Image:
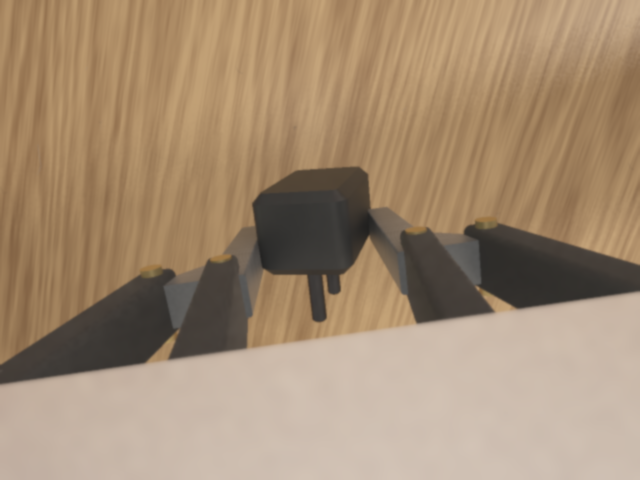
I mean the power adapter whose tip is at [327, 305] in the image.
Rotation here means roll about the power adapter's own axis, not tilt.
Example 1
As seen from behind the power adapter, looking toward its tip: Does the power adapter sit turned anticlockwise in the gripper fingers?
No
